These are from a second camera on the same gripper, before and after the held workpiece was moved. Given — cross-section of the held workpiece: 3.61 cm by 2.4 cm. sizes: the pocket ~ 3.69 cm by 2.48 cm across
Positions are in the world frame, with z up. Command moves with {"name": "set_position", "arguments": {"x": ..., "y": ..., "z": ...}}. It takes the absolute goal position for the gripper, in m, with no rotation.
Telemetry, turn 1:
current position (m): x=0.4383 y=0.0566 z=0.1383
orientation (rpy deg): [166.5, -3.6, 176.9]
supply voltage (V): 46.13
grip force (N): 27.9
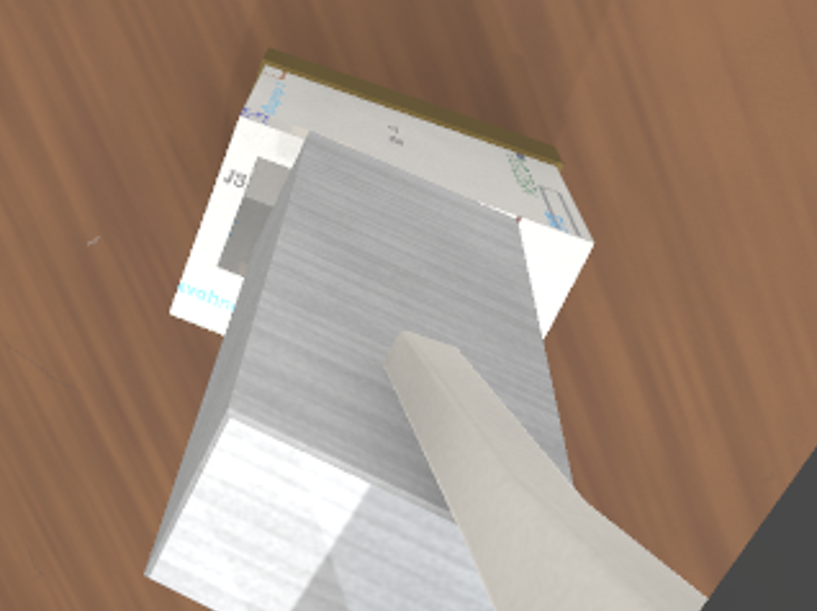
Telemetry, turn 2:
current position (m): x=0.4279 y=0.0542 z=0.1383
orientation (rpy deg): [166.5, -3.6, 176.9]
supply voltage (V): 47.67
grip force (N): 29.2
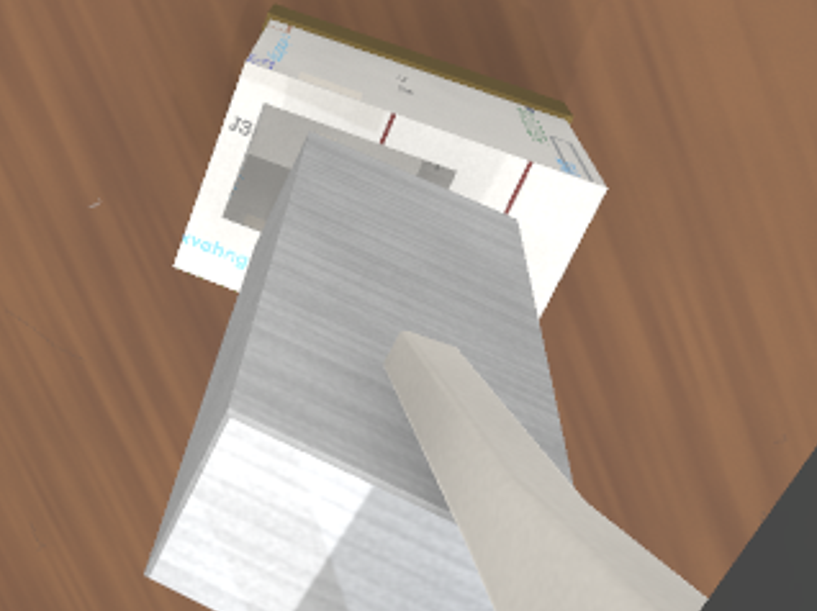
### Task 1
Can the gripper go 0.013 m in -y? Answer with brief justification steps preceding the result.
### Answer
Now at x=0.4279 y=0.0542 z=0.1383
Move by x=0.0000 y=-0.0130 z=0.0000
x: 0.4279 + 0.0000 = 0.4279
y: 0.0542 - 0.0130 = 0.0412
z: 0.1383 + 0.0000 = 0.1383
Answer: {"name": "set_position", "arguments": {"x": 0.4279, "y": 0.0412, "z": 0.1383}}

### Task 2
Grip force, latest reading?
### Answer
29.2 N
